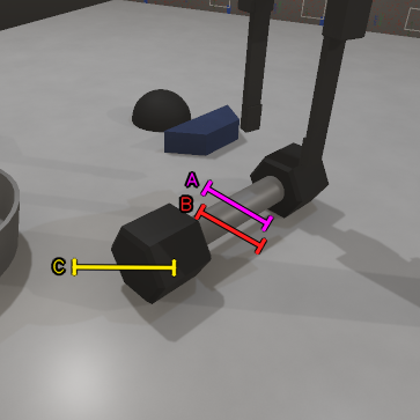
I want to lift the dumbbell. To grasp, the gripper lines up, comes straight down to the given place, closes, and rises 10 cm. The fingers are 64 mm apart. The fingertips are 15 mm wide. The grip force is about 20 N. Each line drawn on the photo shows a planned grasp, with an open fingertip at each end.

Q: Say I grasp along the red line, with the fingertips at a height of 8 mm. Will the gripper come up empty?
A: No
